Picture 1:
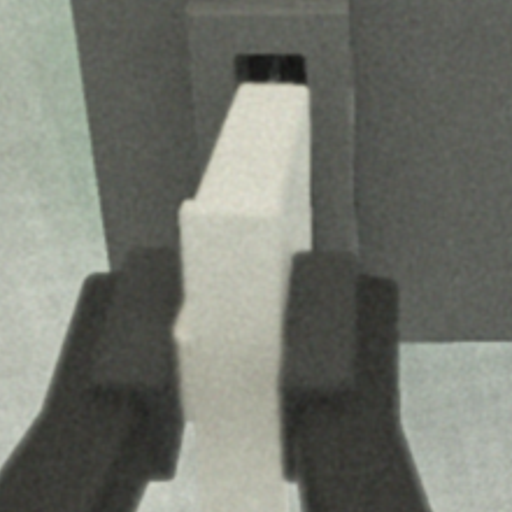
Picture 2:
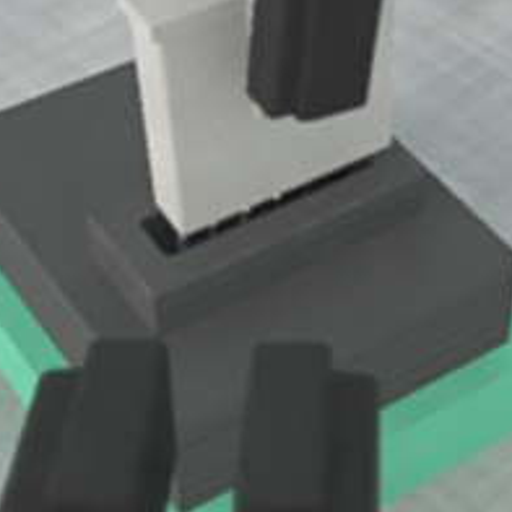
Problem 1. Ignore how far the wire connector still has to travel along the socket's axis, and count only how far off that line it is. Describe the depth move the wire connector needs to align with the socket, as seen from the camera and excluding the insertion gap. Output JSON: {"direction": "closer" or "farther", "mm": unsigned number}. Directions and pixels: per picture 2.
{"direction": "closer", "mm": 1.2}

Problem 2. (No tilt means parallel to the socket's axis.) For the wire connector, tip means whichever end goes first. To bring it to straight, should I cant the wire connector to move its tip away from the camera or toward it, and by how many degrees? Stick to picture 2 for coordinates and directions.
Tip toward the camera, 2.3°

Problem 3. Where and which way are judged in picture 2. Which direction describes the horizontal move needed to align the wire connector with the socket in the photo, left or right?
Left

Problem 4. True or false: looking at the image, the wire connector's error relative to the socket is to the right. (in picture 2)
True

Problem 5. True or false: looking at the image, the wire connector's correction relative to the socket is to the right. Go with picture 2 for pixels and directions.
False

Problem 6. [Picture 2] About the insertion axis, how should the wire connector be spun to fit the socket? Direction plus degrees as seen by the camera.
CCW 1.7°

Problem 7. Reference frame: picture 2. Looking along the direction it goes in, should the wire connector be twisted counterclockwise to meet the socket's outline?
Yes.

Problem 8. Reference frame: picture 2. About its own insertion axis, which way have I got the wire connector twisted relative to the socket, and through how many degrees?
Clockwise, through 1.7 degrees.
